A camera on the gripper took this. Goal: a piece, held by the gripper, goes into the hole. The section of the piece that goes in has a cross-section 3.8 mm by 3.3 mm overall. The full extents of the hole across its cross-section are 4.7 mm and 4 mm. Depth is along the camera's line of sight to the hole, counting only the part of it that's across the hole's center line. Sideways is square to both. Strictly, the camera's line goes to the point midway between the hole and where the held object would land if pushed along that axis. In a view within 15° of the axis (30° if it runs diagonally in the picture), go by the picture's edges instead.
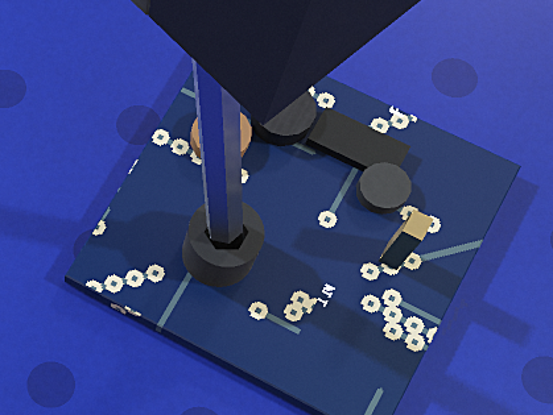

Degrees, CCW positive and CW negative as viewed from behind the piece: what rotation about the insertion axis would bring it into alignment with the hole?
20°
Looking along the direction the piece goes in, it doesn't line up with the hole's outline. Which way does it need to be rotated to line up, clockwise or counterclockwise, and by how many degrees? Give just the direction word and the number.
counterclockwise 20
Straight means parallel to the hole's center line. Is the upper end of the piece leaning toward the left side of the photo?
Yes
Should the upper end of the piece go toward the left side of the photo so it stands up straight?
No
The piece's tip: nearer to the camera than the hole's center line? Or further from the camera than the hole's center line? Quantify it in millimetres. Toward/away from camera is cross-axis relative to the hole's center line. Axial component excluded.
0.0 mm
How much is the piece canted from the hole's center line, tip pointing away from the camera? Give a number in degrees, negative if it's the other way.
-1
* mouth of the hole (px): (226, 232)
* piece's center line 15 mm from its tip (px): (220, 145)
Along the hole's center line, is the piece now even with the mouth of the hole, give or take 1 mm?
yes
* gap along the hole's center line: 0.5 mm
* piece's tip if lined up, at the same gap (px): (227, 230)
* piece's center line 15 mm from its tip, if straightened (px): (252, 157)
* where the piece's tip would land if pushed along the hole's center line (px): (224, 231)
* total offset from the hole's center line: 0.3 mm
